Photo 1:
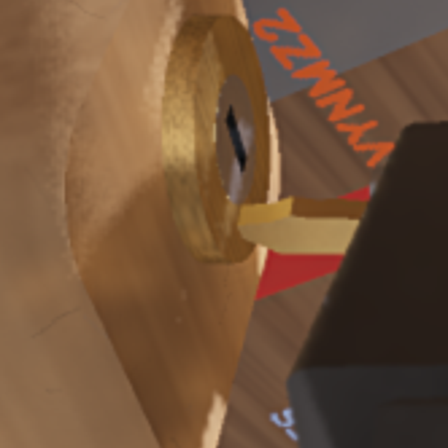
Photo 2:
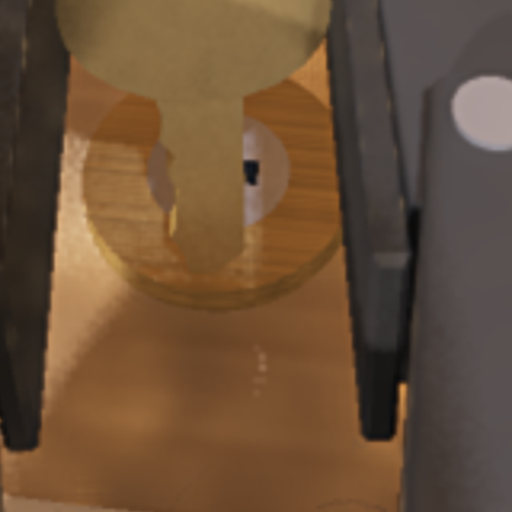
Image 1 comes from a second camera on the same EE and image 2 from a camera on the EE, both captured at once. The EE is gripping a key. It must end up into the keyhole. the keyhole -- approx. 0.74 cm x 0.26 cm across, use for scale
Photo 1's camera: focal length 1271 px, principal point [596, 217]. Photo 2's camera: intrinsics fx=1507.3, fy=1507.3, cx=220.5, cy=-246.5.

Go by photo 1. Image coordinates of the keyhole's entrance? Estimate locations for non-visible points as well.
[236, 139]
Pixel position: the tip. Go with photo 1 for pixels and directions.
[242, 222]
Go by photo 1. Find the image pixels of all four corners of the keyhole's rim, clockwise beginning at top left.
[230, 102], [247, 158], [241, 175], [224, 120]
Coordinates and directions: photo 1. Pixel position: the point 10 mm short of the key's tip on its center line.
[349, 221]
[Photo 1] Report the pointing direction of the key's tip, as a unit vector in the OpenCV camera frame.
[-1.00, 0.01, 0.01]
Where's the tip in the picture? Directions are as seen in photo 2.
[202, 261]
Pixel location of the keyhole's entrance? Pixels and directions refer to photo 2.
[218, 169]
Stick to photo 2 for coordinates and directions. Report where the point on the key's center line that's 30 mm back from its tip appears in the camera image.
[194, 17]
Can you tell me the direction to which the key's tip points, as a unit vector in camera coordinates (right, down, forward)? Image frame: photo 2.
[0.01, 0.79, 0.62]
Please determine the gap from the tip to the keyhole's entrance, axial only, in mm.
3 mm
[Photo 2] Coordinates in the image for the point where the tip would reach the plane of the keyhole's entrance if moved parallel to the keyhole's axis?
[203, 281]
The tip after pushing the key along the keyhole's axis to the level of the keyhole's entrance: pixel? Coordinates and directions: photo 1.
[211, 222]
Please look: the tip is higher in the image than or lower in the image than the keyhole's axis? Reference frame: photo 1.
Lower
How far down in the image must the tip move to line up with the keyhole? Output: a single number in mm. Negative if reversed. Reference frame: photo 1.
-8
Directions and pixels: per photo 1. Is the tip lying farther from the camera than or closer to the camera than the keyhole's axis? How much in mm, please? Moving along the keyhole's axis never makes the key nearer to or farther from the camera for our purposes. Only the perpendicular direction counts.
Closer, 8 mm
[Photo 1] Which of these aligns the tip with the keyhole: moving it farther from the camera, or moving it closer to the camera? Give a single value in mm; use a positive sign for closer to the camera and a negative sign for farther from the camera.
-8
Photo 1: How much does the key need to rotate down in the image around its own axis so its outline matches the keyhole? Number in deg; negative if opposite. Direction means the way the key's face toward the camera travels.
-9
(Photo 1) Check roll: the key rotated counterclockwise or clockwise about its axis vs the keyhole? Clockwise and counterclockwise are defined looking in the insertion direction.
Counterclockwise
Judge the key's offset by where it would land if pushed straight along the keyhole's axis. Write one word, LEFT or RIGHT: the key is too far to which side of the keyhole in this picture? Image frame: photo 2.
LEFT
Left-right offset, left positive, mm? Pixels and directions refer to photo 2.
2 mm
